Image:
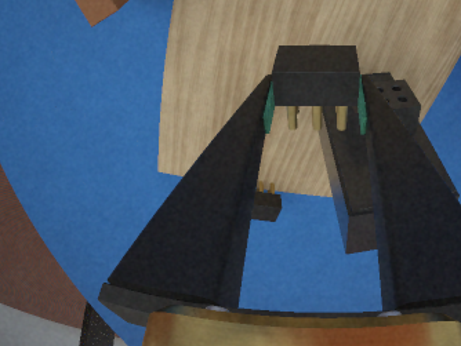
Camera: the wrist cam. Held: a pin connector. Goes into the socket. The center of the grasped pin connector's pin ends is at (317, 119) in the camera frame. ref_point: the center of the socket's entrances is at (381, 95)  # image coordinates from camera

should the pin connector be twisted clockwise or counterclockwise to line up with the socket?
counterclockwise

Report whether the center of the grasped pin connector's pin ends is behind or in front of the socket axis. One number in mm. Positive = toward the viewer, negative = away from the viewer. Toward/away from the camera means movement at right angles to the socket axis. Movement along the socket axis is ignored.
44

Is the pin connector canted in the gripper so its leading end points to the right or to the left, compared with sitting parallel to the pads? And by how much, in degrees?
0°

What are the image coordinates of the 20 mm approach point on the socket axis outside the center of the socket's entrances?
(384, 67)

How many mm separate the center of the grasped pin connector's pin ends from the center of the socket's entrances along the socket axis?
14 mm

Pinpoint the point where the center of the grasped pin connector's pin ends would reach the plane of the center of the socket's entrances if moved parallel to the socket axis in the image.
(318, 139)

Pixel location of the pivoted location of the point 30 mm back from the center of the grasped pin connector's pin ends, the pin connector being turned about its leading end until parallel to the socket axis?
(316, 68)
